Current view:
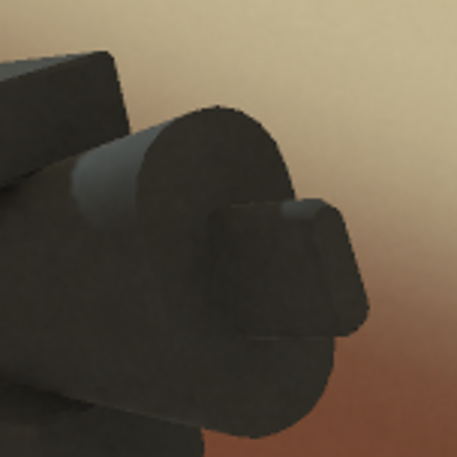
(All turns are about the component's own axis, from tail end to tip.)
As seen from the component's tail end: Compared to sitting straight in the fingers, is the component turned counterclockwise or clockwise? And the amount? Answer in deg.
4° clockwise
